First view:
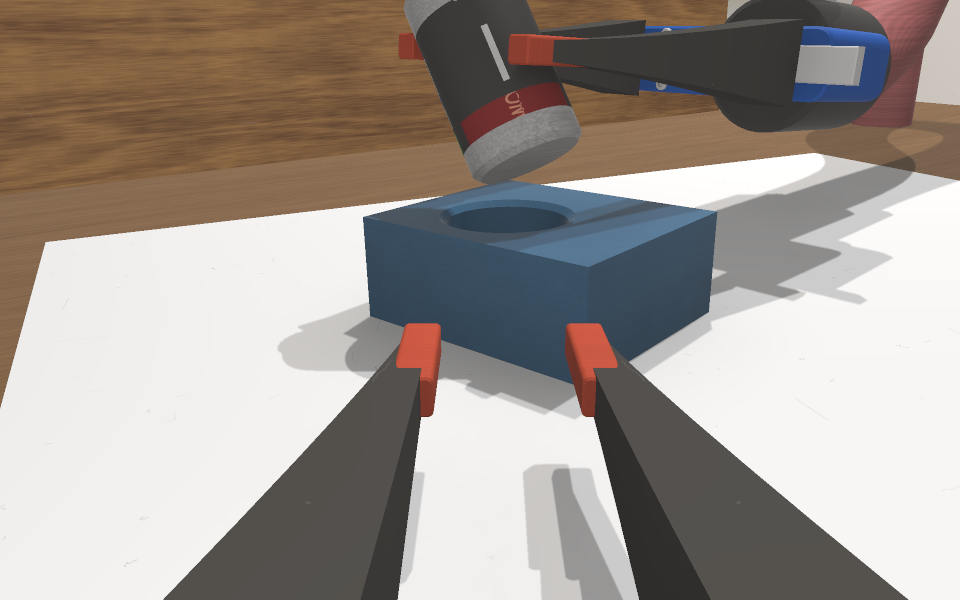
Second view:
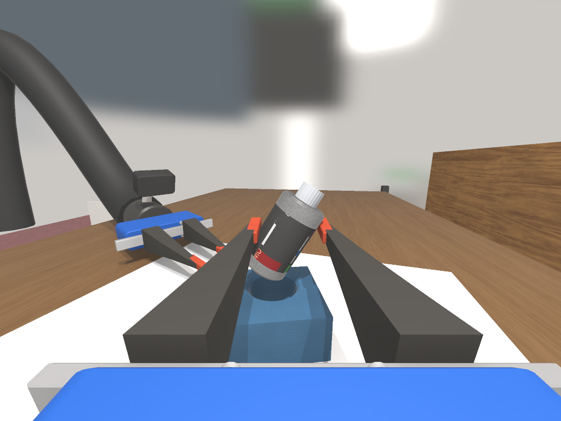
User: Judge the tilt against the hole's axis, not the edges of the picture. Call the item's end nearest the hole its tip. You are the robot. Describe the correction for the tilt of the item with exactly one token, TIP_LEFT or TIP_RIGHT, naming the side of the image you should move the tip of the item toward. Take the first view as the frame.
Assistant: TIP_LEFT
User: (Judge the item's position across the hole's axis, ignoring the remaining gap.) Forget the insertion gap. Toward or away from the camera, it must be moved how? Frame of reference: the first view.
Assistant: Away from the camera
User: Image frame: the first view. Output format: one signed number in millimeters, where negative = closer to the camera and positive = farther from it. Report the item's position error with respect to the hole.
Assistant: -3.5
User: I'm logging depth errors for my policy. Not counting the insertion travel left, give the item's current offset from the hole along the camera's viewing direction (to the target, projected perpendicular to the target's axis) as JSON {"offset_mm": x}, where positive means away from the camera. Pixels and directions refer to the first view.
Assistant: {"offset_mm": -3.5}
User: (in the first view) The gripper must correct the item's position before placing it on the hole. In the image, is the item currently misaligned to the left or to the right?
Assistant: To the right
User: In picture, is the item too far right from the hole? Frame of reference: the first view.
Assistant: Yes
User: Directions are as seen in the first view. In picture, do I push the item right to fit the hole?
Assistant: No
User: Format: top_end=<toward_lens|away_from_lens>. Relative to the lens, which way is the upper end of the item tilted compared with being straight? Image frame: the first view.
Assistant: top_end=away_from_lens
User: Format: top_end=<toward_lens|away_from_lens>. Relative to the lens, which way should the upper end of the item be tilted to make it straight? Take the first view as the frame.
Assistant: top_end=toward_lens
